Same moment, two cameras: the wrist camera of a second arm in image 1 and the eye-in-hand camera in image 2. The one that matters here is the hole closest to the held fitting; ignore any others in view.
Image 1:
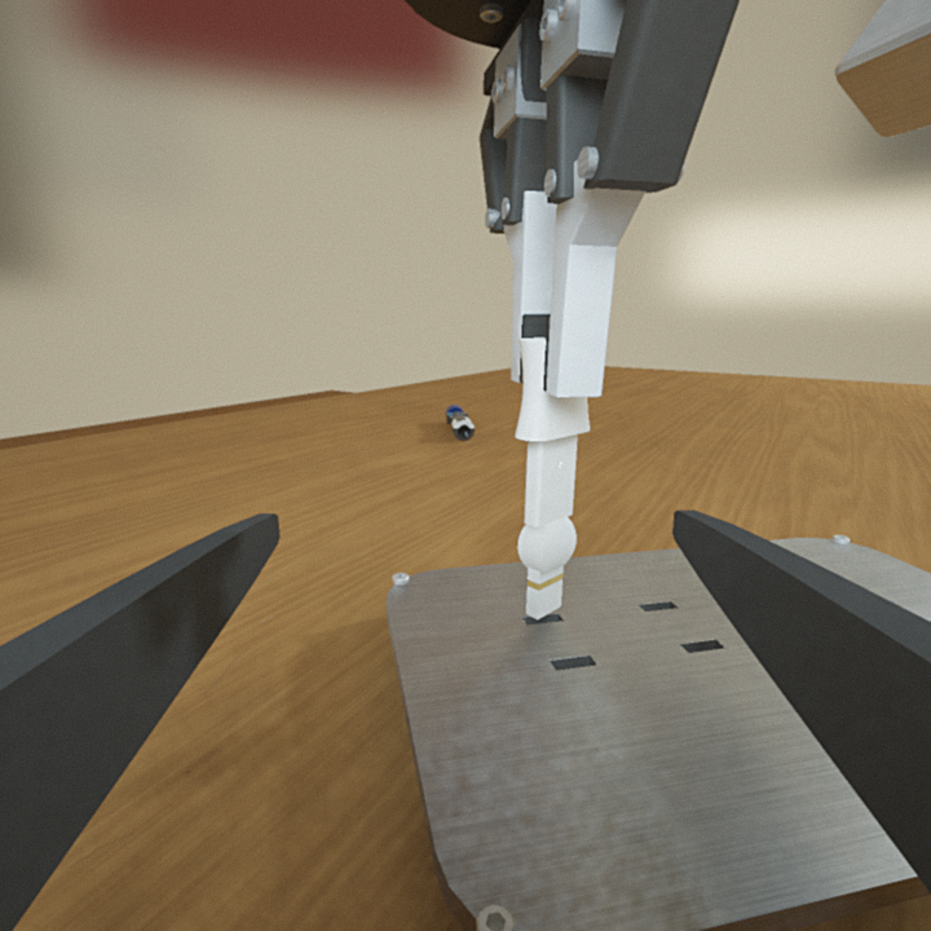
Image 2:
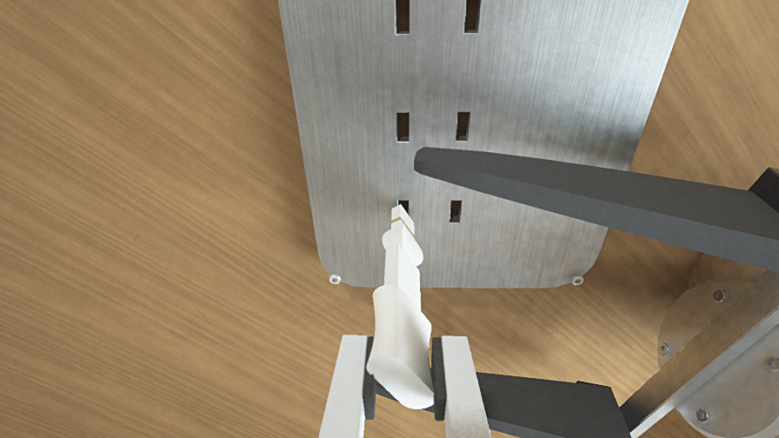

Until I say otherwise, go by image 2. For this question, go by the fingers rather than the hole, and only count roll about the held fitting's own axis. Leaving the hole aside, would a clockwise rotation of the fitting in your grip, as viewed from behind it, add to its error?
No
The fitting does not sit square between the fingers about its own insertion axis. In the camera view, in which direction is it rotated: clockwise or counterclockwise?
Counterclockwise
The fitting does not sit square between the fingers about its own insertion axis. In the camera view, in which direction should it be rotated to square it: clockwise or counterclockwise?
Clockwise
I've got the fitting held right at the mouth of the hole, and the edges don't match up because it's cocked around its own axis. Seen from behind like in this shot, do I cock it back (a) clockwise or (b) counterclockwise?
a
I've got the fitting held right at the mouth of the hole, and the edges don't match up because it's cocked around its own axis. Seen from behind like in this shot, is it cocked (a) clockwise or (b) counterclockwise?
b
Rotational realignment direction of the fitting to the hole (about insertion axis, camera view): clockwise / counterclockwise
clockwise
